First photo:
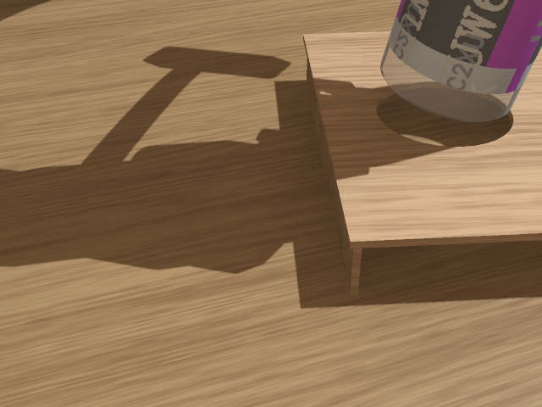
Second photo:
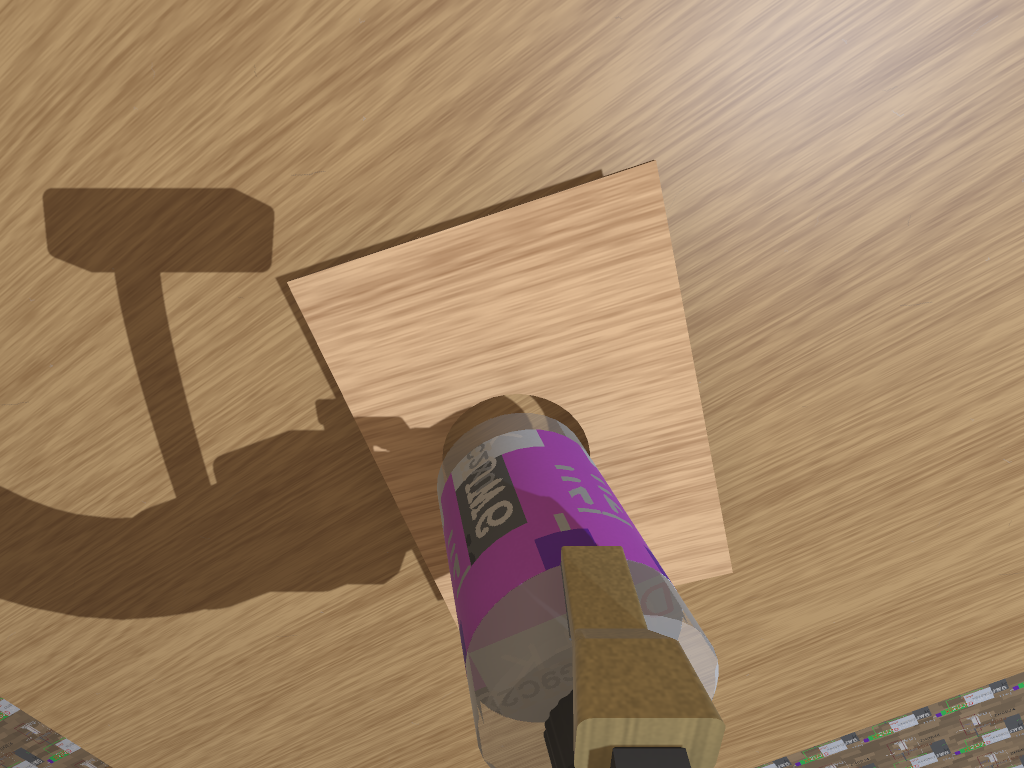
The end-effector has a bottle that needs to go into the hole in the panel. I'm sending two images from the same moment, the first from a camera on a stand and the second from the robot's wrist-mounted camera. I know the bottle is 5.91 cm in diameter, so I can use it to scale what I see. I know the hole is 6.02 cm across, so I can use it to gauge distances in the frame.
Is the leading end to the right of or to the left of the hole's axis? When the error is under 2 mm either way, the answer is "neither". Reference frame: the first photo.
neither
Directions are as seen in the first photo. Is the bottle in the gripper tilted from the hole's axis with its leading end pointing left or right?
Left
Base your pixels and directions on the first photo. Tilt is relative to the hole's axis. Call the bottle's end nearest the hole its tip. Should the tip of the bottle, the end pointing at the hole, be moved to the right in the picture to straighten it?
Yes
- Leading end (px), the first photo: x=444, y=86
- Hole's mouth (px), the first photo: x=443, y=111
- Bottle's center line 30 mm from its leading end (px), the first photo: x=470, y=22
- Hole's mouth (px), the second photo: x=516, y=460
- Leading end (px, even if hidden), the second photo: x=512, y=478
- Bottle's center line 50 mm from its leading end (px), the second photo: x=548, y=570
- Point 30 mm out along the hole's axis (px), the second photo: x=517, y=506
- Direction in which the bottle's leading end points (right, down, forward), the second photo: [-0.21, -0.41, 0.89]
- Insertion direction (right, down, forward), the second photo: [0.00, -0.42, 0.91]
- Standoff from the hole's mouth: 12.2 mm
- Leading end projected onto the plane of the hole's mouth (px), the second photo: x=512, y=460
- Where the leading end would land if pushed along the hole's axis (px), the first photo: x=440, y=111
